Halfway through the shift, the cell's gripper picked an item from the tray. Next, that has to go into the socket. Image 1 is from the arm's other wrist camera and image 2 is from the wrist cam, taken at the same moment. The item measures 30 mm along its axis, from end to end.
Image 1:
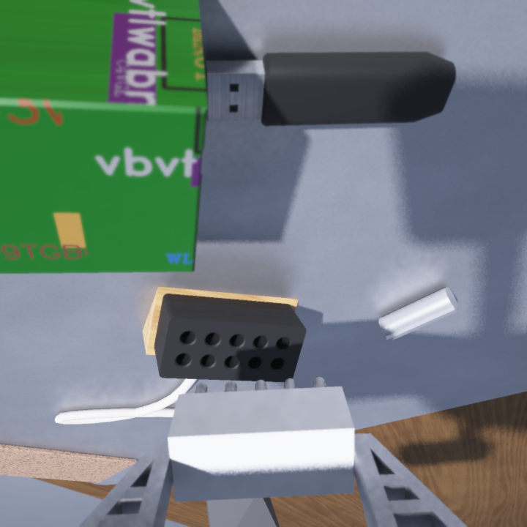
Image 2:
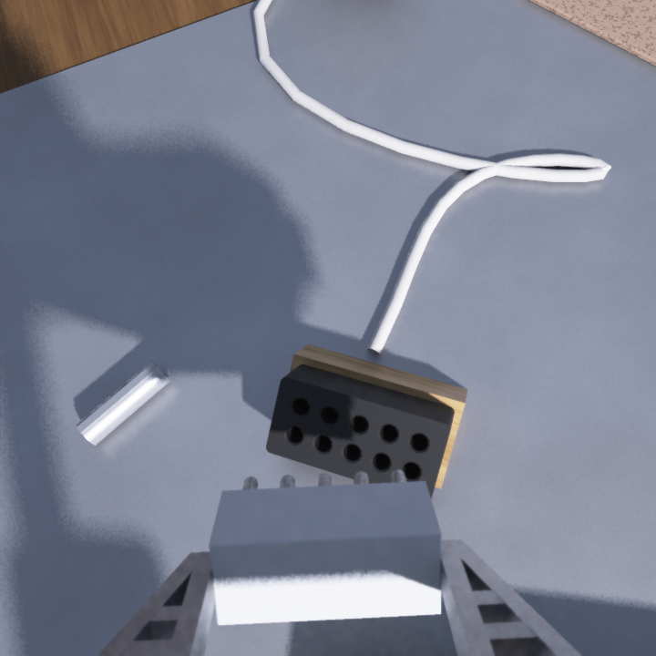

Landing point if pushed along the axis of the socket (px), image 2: (352, 452)
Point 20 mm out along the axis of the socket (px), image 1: (250, 388)

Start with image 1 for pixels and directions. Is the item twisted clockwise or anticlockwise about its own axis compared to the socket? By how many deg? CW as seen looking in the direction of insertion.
Anticlockwise, 14.8°

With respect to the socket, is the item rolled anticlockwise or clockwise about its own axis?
Anticlockwise
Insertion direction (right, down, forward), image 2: [0.23, -0.16, 0.96]
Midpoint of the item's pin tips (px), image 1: (261, 398)
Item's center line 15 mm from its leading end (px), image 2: (326, 534)
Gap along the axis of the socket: 29.5 mm
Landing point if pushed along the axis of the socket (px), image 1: (236, 342)
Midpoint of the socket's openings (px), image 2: (355, 439)

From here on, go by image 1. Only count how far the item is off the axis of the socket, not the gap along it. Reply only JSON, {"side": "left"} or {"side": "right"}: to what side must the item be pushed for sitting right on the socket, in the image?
{"side": "left"}

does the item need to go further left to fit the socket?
yes

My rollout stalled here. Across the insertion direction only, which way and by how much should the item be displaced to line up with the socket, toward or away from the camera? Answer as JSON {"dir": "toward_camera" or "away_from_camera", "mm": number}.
{"dir": "away_from_camera", "mm": 3.2}

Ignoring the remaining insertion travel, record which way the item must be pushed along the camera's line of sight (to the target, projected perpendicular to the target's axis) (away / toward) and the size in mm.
Away, 3.2 mm
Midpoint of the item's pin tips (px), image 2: (325, 495)
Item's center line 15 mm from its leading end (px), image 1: (262, 429)

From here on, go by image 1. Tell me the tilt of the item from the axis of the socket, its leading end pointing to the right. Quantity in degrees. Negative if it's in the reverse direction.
+11.3

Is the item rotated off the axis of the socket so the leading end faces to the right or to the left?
Right
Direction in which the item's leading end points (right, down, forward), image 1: [-0.02, -0.29, 0.96]
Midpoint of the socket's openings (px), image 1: (234, 352)

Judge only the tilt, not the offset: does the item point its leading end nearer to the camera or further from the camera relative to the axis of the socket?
Further

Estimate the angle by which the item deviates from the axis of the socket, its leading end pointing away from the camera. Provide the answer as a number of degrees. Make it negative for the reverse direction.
+12.1
